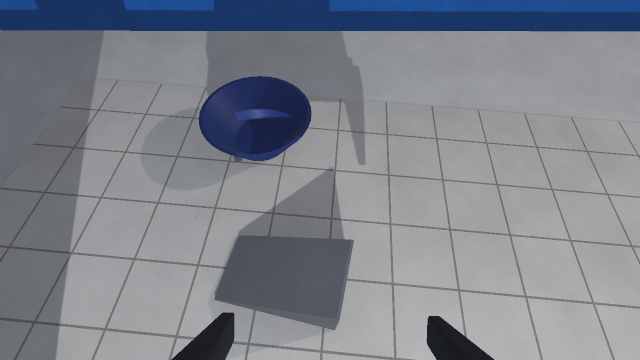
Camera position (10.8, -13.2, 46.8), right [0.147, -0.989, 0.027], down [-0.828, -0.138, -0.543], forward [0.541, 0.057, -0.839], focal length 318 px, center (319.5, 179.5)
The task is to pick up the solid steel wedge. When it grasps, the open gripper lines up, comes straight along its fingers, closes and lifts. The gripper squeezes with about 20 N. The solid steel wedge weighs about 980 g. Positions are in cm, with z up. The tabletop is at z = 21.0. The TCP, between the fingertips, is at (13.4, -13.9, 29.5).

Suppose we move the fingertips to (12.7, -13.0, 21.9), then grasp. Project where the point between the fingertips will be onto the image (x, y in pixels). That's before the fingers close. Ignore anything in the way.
(311, 353)

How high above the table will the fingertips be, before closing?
0.9 cm

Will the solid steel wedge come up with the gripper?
No

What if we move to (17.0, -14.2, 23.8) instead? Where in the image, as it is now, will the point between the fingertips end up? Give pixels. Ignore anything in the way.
(337, 286)

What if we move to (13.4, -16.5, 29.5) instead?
(383, 337)

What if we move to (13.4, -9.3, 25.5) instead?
(253, 326)

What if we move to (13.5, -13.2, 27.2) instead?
(316, 330)

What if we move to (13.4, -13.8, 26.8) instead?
(327, 335)

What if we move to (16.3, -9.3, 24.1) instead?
(267, 283)

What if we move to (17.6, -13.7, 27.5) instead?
(335, 259)
